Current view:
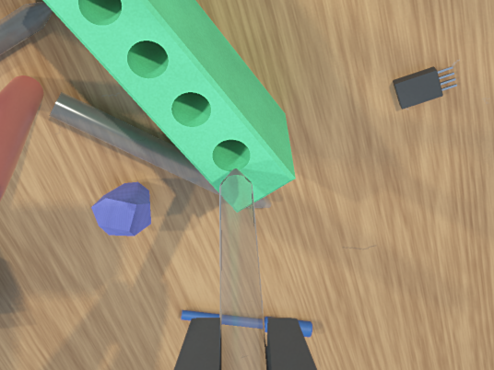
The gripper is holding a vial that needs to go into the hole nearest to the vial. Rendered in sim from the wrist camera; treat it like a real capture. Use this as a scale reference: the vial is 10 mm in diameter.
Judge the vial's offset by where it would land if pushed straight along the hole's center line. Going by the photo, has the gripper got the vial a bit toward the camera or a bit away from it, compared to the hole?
A bit away from the camera, 4.5 mm.
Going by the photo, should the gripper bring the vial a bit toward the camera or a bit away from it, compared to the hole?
A bit toward the camera, 4.5 mm.
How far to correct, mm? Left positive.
1.2 mm
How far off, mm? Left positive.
-1.2 mm
